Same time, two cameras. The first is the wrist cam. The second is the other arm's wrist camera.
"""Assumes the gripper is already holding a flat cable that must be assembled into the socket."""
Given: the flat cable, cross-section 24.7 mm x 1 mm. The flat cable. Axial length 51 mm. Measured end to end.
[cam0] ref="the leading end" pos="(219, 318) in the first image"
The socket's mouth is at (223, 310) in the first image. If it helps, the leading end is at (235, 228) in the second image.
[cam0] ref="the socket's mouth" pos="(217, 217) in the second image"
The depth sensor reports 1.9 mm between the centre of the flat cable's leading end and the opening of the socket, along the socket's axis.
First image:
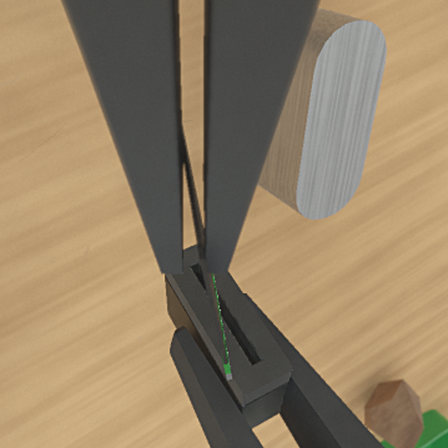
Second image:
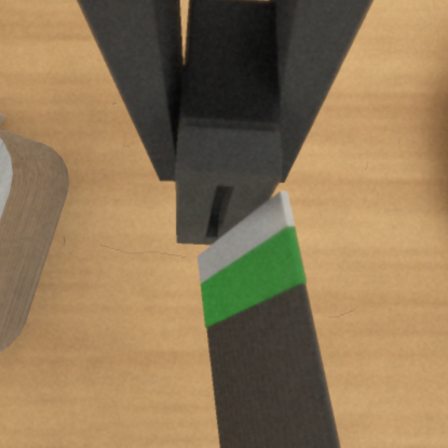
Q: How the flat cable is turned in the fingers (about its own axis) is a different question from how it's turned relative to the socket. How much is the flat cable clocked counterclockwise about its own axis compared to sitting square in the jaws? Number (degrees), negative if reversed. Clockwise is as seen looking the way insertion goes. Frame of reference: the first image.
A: 8

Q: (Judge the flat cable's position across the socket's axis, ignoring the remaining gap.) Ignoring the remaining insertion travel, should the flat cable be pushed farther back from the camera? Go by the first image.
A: Yes.

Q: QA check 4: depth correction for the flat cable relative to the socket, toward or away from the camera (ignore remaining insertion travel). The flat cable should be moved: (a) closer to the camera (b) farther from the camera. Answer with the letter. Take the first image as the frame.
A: b

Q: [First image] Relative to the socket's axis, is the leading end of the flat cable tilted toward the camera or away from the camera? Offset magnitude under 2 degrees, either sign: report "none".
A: away

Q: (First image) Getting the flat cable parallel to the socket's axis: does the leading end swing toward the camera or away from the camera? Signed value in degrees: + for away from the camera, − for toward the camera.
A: -9

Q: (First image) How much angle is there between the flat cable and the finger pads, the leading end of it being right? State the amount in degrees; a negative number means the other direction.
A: 6

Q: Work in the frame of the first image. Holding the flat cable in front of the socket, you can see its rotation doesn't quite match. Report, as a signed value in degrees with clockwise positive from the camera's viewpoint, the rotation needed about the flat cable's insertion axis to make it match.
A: -20 degrees

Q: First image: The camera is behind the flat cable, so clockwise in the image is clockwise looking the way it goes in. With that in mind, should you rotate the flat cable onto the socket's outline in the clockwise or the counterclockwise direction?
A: Rotate it in the counterclockwise direction.

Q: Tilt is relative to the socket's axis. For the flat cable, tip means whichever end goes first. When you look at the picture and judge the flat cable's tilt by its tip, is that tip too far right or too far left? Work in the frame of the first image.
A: The tip is too far right.

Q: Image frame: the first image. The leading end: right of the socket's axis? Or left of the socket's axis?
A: left

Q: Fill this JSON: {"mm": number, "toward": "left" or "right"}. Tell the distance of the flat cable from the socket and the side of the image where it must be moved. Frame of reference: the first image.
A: {"mm": 0.8, "toward": "right"}

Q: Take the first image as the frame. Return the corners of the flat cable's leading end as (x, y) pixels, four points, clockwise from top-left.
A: (207, 264), (211, 263), (232, 378), (227, 379)

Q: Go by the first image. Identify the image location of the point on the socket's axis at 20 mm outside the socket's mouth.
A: (227, 253)

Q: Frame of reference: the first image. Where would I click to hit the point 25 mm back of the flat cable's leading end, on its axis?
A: (207, 262)

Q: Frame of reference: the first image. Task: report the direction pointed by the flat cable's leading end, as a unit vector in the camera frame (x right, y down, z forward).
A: [0.09, 0.51, 0.85]

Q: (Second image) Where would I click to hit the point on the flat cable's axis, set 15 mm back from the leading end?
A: (255, 354)

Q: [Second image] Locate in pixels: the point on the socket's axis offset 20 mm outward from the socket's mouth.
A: (211, 384)

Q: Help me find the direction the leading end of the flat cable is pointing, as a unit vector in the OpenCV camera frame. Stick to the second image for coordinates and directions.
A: [-0.14, -0.86, 0.49]

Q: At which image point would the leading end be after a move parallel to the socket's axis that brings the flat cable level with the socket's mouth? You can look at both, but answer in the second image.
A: (236, 214)

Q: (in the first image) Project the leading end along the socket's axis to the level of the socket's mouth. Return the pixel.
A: (218, 322)
